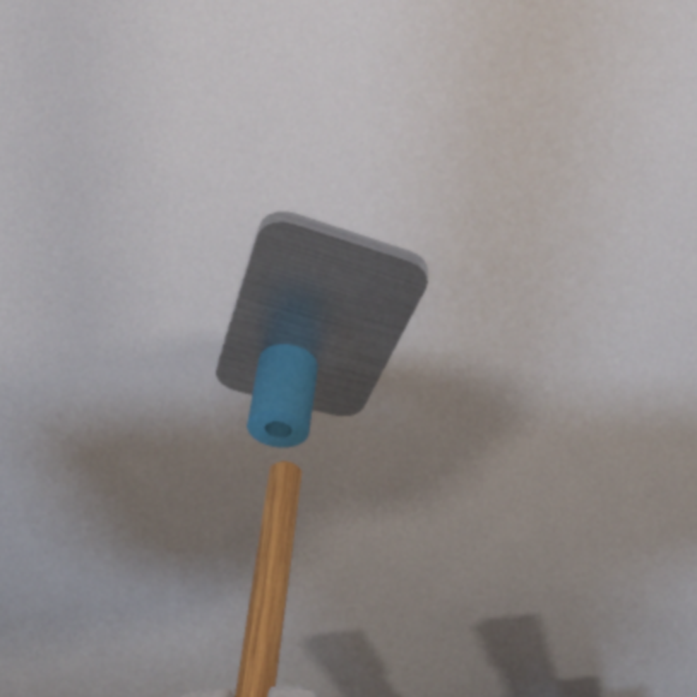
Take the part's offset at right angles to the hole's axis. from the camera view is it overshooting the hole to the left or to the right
to the right

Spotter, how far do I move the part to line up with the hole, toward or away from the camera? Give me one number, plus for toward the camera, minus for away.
-24.9 mm

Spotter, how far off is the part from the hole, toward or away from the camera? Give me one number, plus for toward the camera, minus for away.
+24.9 mm
